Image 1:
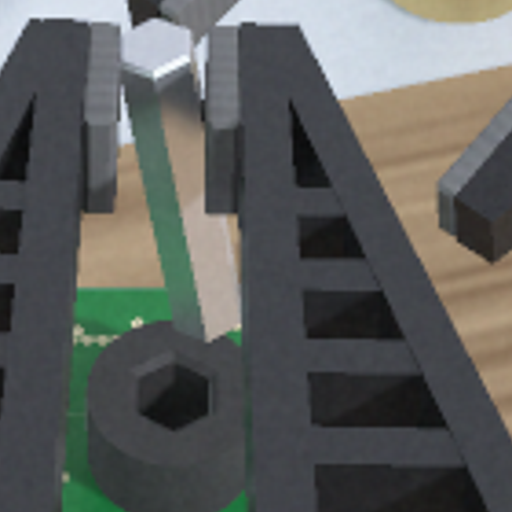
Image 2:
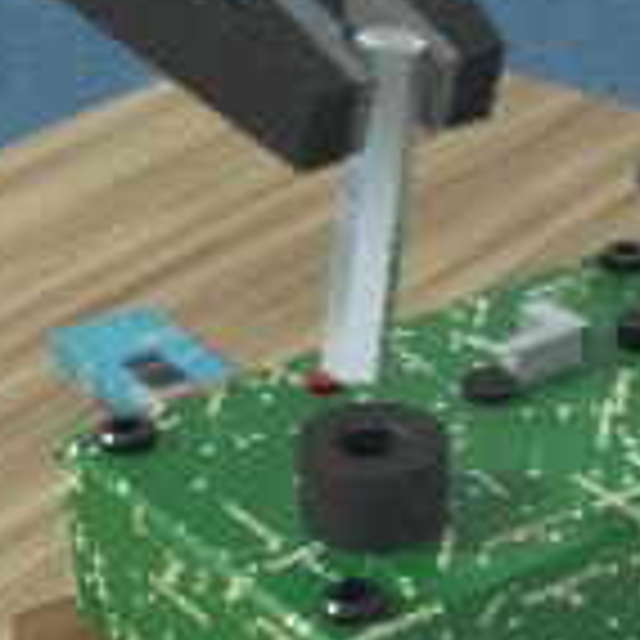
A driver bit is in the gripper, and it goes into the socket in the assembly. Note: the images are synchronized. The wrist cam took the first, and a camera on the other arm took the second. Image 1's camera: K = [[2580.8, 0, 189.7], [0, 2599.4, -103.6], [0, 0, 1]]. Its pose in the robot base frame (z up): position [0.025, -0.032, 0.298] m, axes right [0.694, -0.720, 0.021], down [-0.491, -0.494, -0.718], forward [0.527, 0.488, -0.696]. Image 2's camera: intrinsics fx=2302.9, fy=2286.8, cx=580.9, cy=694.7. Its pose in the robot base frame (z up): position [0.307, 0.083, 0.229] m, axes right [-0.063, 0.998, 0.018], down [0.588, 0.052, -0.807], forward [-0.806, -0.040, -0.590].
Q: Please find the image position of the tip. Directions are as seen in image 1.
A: (208, 314)
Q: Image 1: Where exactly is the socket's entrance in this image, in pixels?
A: (173, 391)
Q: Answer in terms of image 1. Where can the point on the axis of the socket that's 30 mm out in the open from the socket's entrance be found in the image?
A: (180, 156)
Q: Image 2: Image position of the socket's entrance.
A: (371, 438)
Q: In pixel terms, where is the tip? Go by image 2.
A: (354, 374)
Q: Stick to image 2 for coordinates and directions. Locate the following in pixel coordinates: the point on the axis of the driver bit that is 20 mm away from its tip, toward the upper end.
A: (377, 166)
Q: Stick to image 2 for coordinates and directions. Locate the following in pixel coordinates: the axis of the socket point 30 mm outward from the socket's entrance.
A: (359, 141)
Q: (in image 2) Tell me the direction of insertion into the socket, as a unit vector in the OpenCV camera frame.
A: [-0.02, 0.81, 0.59]
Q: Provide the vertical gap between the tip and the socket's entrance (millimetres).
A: 8.5
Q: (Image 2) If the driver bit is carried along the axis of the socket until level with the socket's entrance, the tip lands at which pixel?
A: (357, 454)
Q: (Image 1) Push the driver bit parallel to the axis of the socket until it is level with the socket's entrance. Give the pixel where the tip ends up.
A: (205, 376)
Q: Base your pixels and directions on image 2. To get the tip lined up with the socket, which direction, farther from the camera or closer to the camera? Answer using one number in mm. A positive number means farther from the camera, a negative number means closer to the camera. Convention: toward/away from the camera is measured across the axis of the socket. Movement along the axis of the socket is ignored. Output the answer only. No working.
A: +2.8
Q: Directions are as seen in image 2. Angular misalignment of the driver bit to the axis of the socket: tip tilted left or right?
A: Left
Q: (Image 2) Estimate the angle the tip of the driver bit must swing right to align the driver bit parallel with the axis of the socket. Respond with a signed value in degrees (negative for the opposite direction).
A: +8
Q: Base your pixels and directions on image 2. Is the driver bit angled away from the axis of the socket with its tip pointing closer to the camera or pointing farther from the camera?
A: Closer
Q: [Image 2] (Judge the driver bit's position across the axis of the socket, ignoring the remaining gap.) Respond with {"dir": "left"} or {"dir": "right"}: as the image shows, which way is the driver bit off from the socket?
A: {"dir": "left"}
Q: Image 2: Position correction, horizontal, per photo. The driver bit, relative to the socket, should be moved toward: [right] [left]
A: Right
